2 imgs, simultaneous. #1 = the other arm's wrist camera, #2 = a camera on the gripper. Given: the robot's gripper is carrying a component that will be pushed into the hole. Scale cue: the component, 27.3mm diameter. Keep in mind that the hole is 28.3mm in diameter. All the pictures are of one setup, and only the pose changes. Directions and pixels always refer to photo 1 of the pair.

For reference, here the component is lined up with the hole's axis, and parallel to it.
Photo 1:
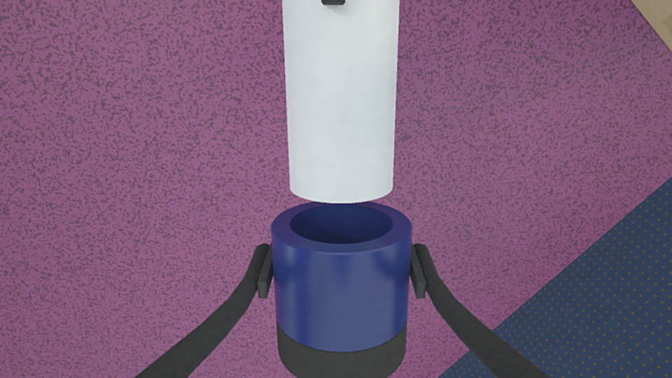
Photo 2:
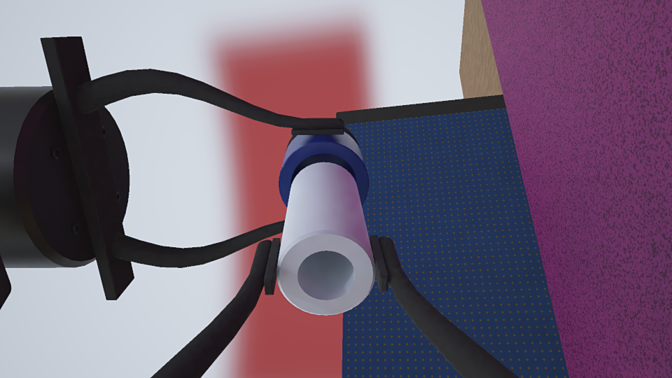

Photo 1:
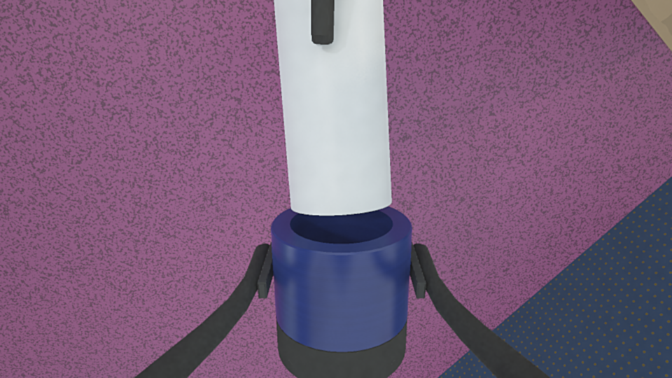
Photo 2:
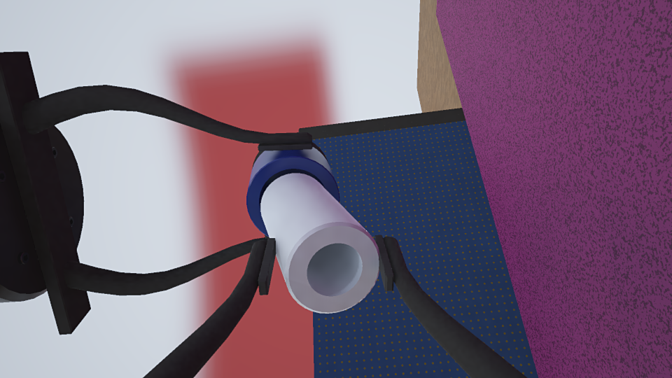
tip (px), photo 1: (341, 203)

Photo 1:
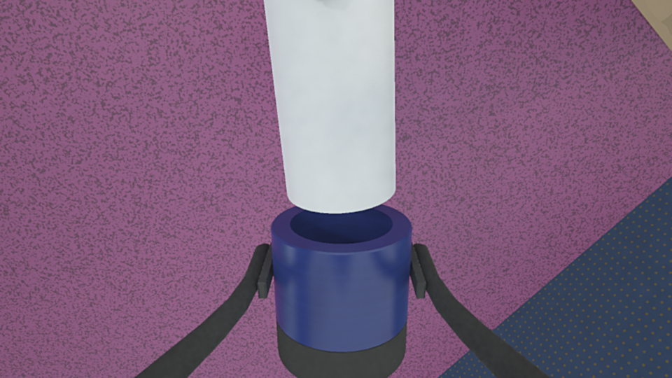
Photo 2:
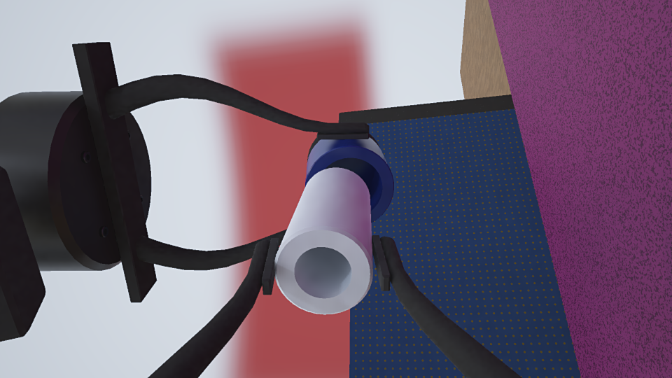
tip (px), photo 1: (341, 188)

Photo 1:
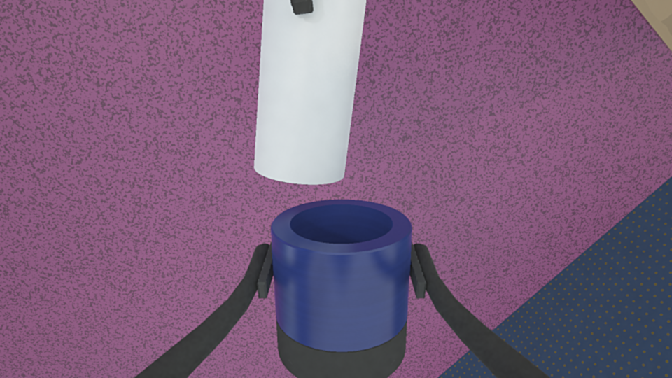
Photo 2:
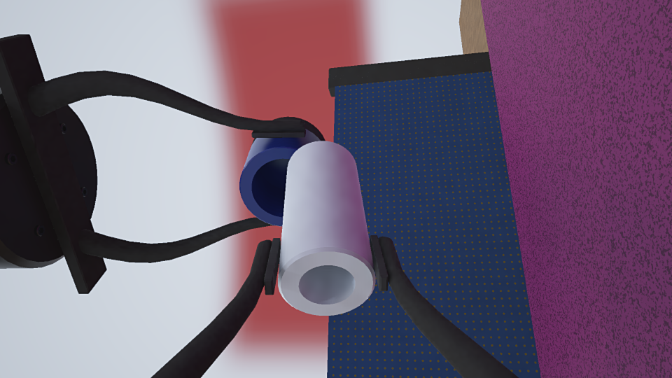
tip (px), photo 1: (299, 170)

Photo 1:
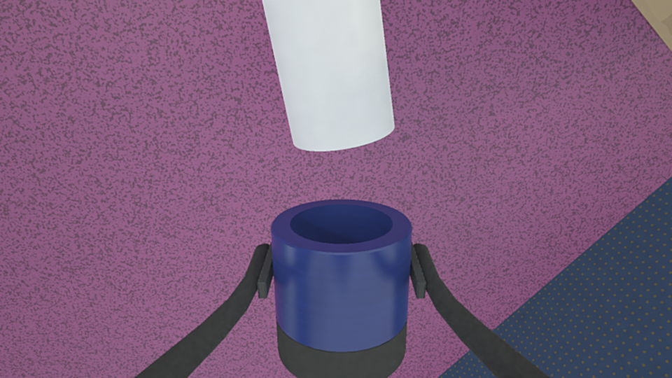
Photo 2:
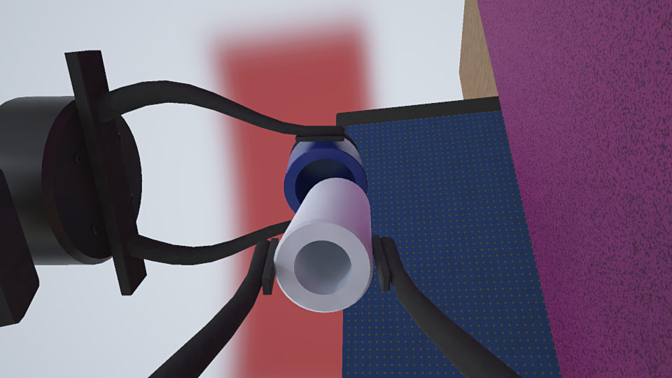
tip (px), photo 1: (343, 133)
